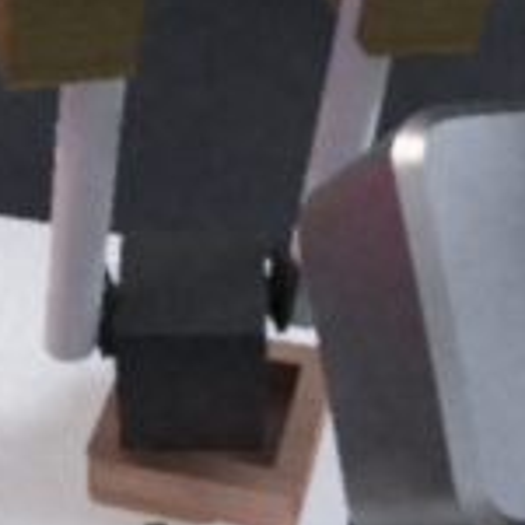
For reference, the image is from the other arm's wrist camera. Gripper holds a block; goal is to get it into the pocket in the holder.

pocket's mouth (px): (215, 401)
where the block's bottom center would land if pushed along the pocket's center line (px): (193, 402)
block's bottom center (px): (194, 399)

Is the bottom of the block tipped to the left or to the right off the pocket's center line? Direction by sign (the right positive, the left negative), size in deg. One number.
2

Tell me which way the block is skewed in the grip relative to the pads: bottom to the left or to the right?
right
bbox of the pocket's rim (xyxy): [122, 338, 303, 469]
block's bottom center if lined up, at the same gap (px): (215, 397)
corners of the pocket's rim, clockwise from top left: (162, 338), (303, 364), (273, 469), (122, 439)
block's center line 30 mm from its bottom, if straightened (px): (196, 279)

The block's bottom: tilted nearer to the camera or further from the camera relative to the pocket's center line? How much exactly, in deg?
further, 2 deg

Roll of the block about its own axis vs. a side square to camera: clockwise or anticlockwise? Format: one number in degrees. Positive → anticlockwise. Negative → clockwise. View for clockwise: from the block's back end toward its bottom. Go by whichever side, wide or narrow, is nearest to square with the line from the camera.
-2

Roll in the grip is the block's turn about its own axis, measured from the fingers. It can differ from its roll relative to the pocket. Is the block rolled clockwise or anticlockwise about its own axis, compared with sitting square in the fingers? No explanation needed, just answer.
clockwise
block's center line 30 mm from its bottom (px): (191, 283)
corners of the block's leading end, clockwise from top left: (128, 349), (263, 350), (263, 452), (120, 450)
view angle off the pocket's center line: 45 deg
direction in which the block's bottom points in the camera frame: [0.12, 0.73, 0.68]

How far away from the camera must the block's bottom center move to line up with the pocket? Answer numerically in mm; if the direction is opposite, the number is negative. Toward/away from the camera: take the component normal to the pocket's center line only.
0.6

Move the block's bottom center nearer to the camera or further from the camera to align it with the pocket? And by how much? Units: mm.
further, 0.6 mm
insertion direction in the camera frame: [0.08, 0.75, 0.65]

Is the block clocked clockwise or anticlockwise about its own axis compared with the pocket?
anticlockwise
